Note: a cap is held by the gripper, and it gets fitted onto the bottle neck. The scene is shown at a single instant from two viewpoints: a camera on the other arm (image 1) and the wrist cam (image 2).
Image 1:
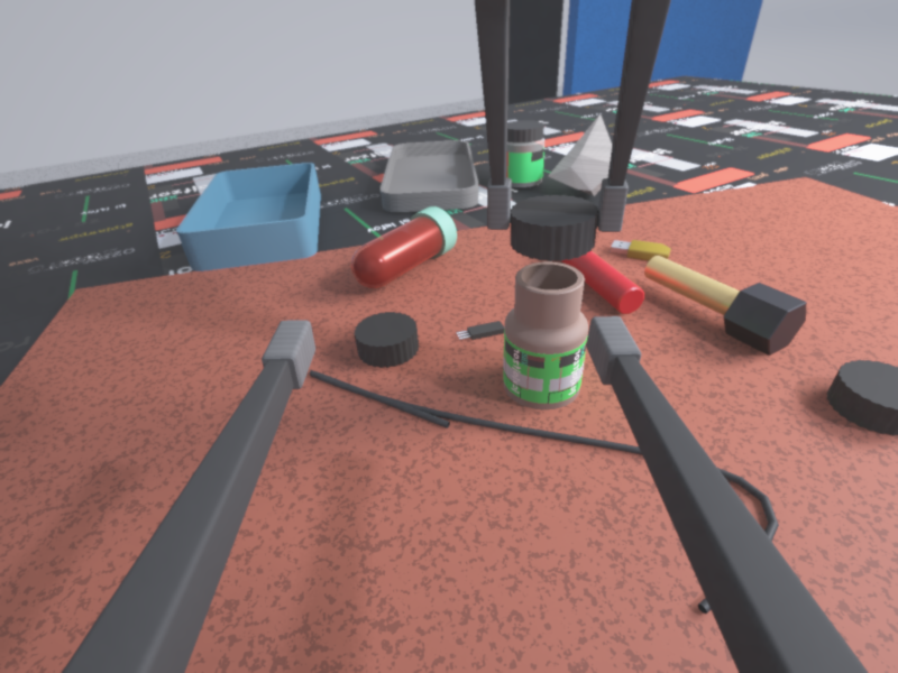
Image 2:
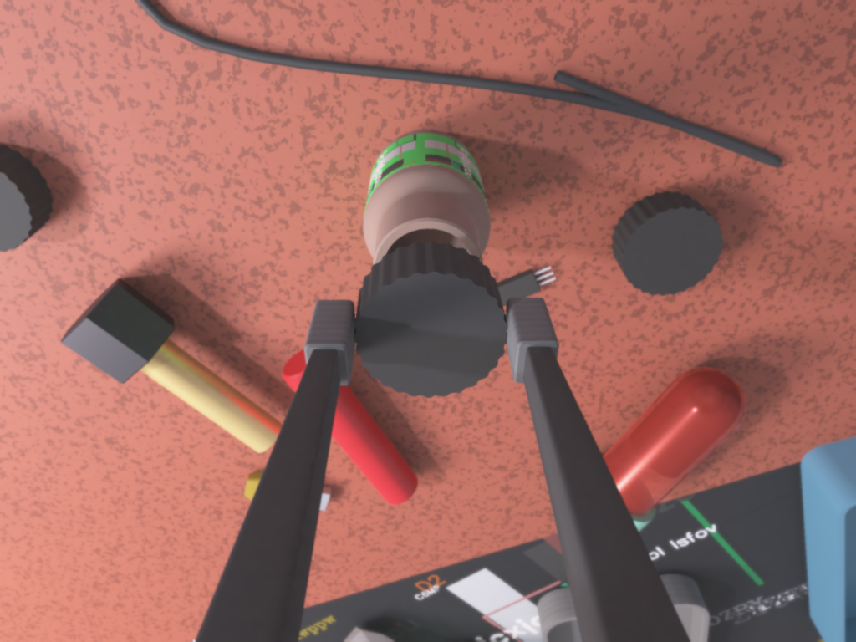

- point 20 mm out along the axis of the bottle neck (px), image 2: (429, 312)
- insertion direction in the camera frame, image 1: [0.05, 0.82, 0.57]
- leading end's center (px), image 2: (429, 305)
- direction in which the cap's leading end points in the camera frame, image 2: [-0.03, -0.56, 0.83]
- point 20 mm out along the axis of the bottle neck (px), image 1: (552, 231)
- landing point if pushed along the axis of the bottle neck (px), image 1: (549, 274)
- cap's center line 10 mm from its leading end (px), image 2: (430, 329)
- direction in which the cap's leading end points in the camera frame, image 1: [0.07, 0.82, 0.57]
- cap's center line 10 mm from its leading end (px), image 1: (553, 218)
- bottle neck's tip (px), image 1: (549, 276)
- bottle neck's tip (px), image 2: (428, 269)
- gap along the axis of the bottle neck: 14.6 mm
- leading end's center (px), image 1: (551, 242)
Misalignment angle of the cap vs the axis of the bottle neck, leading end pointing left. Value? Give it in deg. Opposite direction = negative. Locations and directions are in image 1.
-1
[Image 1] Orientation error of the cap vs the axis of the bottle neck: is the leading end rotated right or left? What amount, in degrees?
right, 1°
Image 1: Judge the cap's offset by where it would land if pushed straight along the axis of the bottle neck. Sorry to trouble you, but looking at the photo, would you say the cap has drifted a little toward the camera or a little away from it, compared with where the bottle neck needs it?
away
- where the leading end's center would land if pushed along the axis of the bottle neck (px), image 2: (428, 274)
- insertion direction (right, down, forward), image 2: [-0.01, -0.56, 0.83]
